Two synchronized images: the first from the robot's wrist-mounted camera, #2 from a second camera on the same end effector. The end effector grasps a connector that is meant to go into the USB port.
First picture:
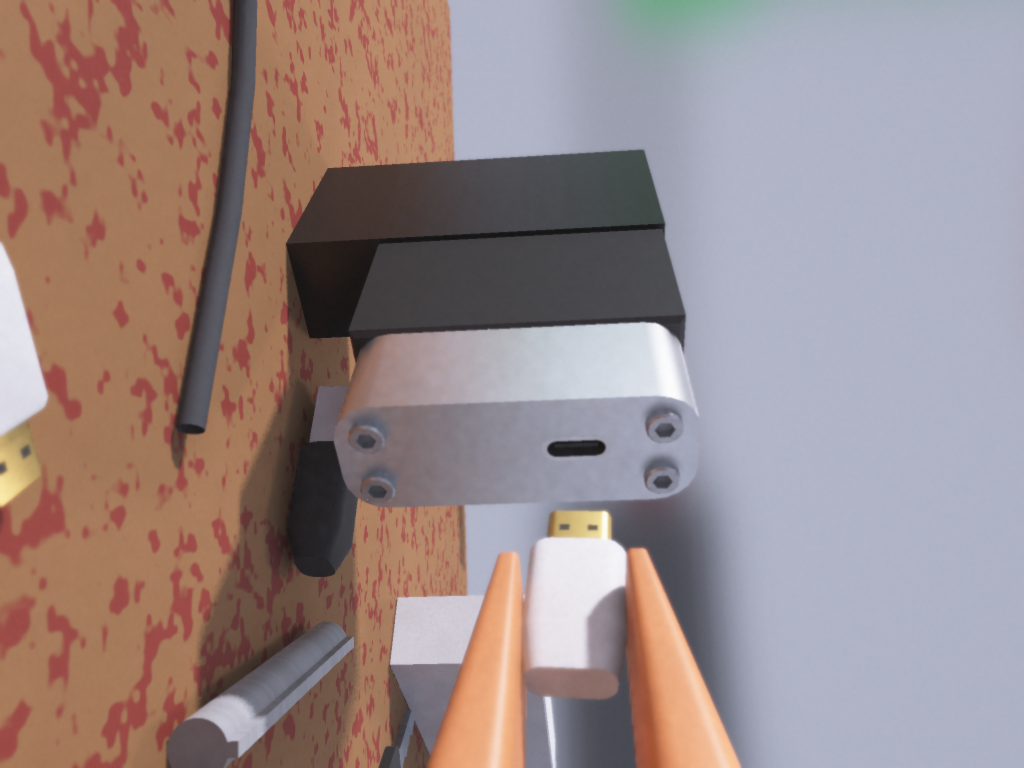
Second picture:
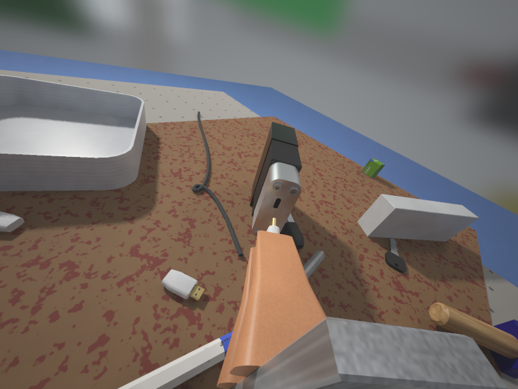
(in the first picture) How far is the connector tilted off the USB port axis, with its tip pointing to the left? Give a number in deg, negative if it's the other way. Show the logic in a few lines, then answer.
Tip at [579, 516]
20 mm back along its center line: [573, 638]
If it were straight, that would be at [586, 641]
The difference has a component of 13.0 px to the left
At about 8.8 px/mm, that's 13.0 / 8.8 = 1.5 mm
Its tail end leans asin(1.5 / 20) = 4° that way, so its tip points to the right
=> -4
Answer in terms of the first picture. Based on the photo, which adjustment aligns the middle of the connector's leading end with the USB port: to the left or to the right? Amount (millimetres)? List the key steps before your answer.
Tip at [579, 516], USB port at [576, 448]
Gap along the axis ≈ 17.4 mm
Pushed straight in, it lands at [575, 434]
Its miss has a component of 0.4 px to the left
Scale that way ≈ 6.62 px/mm
Offset = 0.4 / 6.62 = 0.1 mm
=> Right, 0.1 mm
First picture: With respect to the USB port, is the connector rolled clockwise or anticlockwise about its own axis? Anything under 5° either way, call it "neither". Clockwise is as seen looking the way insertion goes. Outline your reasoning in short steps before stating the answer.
Across its tip, its midline runs from [549, 516] to [610, 517]
Matched to the USB port, that would run from [549, 516] to [610, 517]
So it's rolled about 0°
=> neither
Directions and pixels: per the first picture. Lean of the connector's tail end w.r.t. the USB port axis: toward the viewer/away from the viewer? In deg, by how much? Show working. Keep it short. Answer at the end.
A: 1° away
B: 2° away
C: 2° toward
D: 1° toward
Tip at [579, 516]
20 mm back along its center line: [573, 638]
If it were straight, that would be at [586, 641]
The difference has a component of 3.2 px toward the viewer
At about 5.54 px/mm, that's 3.2 / 5.54 = 0.6 mm
Its tail end leans asin(0.6 / 20) = 2° that way, so its tip points away from the viewer
=> C
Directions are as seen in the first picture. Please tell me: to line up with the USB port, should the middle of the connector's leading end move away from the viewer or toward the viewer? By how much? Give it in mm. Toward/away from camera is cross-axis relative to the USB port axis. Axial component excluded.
Away, 2.7 mm
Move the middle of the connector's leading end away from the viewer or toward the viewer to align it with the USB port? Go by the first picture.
Away
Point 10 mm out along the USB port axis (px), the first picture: [578, 493]
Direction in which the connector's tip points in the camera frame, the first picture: [0.10, -0.56, 0.82]
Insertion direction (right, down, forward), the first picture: [0.03, -0.58, 0.81]
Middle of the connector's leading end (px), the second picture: [272, 222]
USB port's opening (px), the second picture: [277, 203]
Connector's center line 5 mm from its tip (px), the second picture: [272, 229]
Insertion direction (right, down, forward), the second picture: [0.07, -0.61, 0.79]
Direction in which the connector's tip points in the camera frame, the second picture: [0.12, -0.66, 0.74]
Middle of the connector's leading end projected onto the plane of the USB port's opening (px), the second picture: [273, 202]
